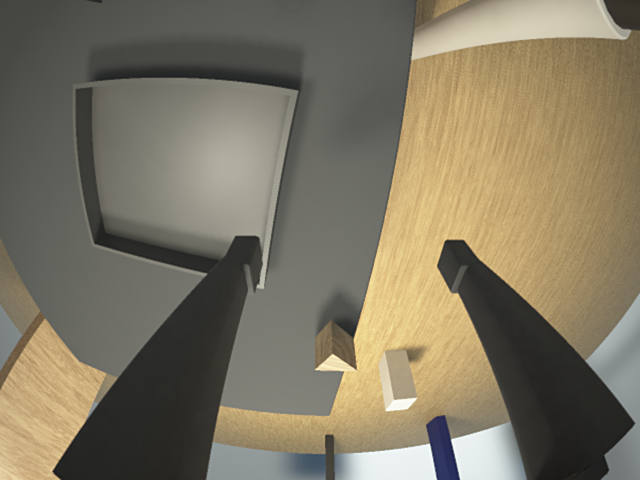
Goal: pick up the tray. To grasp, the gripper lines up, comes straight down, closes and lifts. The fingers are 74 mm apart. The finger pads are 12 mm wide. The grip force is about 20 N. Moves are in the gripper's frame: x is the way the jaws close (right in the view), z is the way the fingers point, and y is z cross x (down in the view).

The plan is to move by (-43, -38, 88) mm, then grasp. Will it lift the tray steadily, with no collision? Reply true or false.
true

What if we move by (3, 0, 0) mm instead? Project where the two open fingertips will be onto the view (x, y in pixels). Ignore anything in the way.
(270, 251) and (446, 253)

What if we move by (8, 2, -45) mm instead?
(262, 351) and (502, 337)

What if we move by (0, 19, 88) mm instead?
(287, 202) and (388, 205)

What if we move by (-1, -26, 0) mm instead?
(251, 190) and (452, 197)

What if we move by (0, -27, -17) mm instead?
(242, 208) and (478, 215)

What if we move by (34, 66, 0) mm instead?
(336, 348) and (455, 340)
